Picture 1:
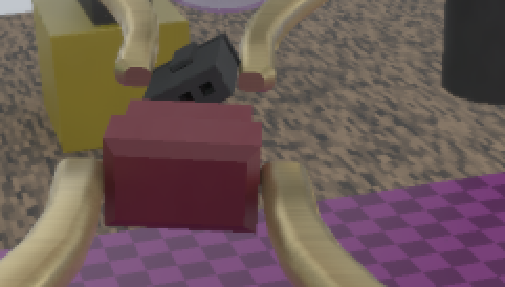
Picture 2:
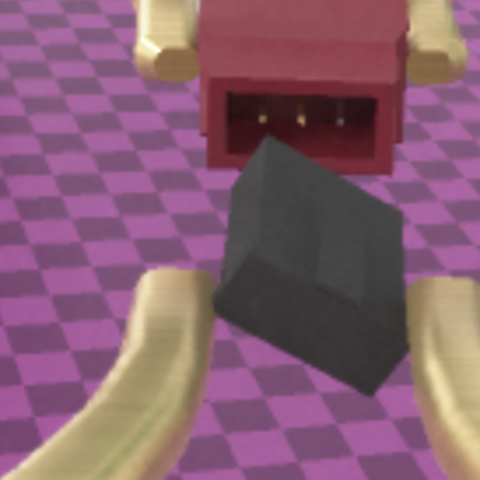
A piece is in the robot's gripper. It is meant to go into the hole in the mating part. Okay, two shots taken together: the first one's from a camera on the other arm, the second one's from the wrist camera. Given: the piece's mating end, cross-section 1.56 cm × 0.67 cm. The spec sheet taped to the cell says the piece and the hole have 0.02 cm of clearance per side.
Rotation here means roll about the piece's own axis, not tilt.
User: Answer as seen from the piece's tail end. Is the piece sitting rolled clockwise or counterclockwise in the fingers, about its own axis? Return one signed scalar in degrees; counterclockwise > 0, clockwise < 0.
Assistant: -31
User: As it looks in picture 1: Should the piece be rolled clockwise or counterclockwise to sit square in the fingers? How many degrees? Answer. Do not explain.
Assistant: clockwise, 31°
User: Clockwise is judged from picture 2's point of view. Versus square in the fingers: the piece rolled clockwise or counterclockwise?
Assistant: clockwise
